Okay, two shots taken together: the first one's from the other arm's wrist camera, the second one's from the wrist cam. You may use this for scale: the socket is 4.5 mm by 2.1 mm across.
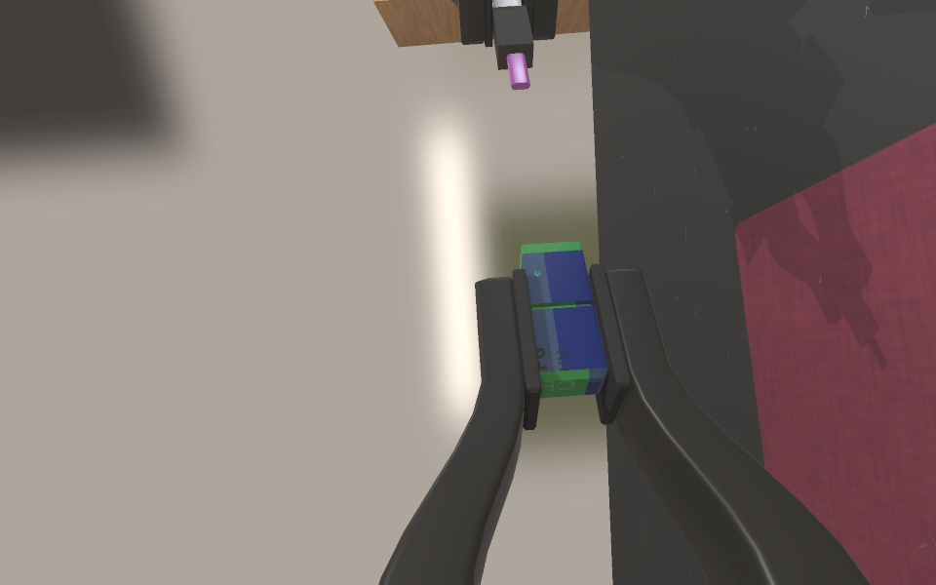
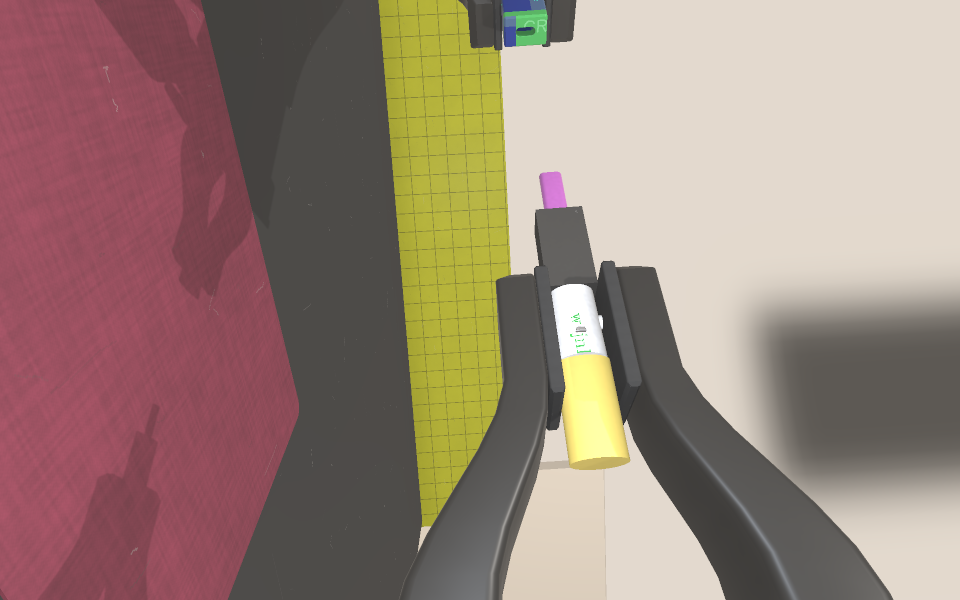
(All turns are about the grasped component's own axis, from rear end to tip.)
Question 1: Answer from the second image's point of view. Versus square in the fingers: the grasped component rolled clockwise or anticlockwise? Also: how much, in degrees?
0°
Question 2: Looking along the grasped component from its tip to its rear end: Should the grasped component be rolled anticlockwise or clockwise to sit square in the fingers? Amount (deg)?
0°
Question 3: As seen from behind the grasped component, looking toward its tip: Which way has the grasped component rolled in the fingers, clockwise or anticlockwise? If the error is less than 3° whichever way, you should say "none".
none
